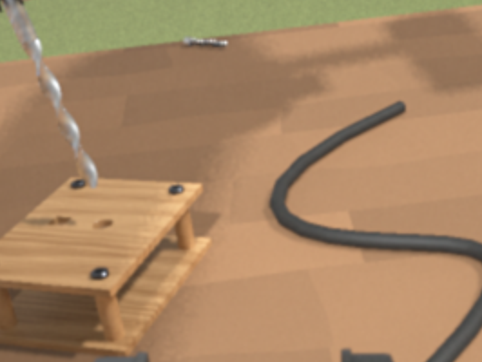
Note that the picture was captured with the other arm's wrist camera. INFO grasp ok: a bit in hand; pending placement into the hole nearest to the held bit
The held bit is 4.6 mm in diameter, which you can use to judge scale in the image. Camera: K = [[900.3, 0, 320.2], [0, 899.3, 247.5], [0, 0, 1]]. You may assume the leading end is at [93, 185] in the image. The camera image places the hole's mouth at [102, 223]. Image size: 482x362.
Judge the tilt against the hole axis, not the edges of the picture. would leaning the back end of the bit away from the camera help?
no
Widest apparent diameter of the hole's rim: 21 px
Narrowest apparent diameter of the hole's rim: 9 px
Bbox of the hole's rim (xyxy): [92, 219, 112, 229]
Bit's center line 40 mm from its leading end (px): [28, 39]
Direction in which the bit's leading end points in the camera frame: [0.30, 0.87, 0.39]
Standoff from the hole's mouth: 11.0 mm
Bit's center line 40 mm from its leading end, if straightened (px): [58, 37]
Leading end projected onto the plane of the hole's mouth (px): [102, 222]
